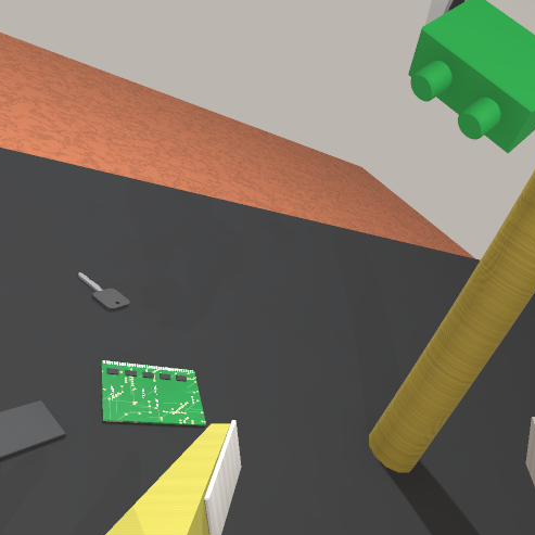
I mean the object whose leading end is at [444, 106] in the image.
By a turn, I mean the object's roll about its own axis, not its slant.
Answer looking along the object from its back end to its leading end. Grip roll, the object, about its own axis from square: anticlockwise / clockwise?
Anticlockwise
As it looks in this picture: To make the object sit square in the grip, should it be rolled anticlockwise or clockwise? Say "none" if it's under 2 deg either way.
Anticlockwise
